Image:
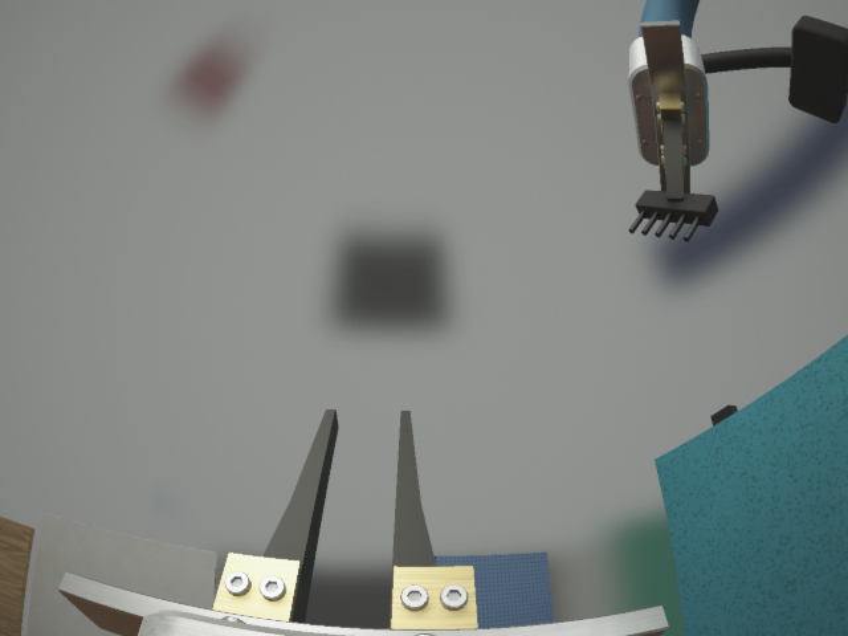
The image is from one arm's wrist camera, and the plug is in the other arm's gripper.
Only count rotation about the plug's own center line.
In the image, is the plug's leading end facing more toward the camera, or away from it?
toward

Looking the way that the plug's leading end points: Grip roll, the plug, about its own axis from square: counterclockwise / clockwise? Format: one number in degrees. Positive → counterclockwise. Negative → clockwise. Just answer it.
-18.8
